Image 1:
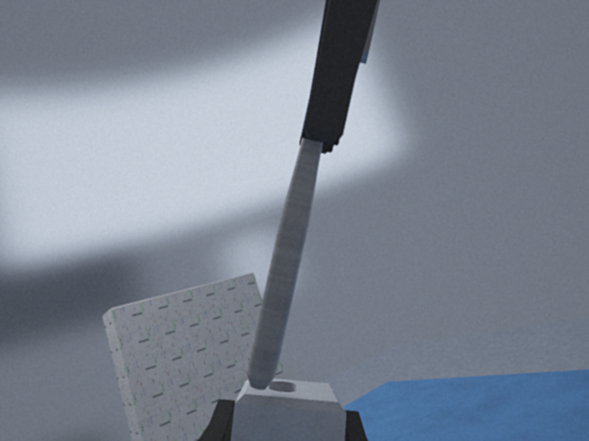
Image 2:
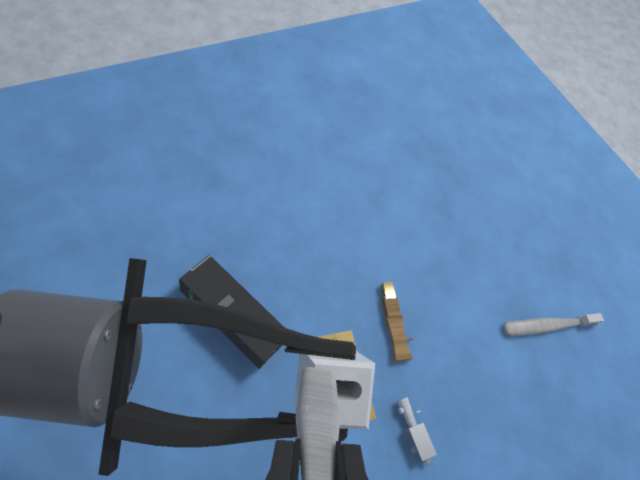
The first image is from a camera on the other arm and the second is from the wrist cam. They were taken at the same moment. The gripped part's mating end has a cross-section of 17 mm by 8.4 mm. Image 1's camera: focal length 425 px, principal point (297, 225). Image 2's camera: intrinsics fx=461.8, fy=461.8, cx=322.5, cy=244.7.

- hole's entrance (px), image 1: (282, 386)
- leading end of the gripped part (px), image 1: (259, 383)
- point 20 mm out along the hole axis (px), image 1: (288, 326)
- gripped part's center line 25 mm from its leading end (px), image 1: (276, 304)
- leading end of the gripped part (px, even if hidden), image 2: (318, 374)
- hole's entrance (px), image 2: (344, 390)
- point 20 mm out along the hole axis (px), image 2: (355, 401)
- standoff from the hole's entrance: 3 mm
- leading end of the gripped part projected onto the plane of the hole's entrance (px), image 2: (316, 373)
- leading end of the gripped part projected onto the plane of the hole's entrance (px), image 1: (258, 393)
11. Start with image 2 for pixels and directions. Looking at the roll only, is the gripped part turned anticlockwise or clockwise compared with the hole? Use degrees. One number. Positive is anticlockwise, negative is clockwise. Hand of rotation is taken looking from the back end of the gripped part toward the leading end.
-4.2
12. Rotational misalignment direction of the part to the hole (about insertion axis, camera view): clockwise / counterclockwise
clockwise
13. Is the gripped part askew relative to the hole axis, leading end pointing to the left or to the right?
right
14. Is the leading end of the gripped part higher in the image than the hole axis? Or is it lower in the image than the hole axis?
higher
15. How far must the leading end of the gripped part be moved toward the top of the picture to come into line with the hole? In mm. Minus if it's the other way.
-9
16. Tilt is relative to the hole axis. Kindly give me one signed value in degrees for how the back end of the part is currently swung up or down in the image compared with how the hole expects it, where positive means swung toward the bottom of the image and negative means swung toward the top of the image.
+5.9°
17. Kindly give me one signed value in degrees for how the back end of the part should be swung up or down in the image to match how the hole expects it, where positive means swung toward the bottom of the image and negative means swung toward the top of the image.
-5.9°
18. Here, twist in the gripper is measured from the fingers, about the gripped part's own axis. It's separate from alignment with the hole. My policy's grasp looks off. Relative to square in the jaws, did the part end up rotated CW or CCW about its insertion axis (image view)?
CW
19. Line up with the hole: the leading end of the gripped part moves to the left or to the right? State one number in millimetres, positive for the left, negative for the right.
-14
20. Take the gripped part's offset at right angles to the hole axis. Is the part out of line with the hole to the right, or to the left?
left
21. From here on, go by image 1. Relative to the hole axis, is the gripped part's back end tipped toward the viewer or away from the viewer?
toward
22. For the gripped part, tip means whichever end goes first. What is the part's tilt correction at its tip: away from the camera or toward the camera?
The tip needs 10.2° toward the camera.
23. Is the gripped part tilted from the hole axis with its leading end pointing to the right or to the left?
left
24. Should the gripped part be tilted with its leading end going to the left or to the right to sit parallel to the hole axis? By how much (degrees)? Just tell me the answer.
6.9° right
